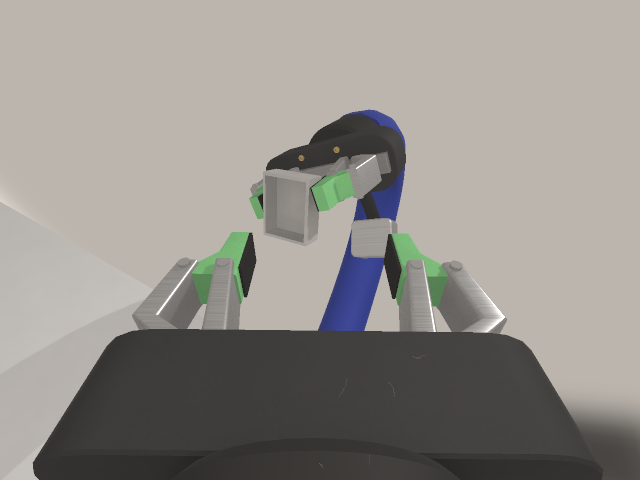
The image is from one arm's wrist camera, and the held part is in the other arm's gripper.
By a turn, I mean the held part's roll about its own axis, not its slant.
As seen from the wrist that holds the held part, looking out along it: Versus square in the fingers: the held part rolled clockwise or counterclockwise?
counterclockwise
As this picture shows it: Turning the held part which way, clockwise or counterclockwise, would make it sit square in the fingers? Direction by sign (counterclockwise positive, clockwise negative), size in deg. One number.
18
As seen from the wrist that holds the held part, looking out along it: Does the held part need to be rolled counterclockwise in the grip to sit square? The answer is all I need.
no
